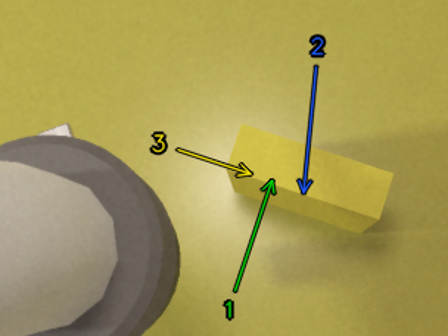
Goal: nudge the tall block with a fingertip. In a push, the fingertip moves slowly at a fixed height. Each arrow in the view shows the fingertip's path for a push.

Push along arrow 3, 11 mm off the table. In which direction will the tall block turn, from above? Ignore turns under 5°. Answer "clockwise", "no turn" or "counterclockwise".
no turn
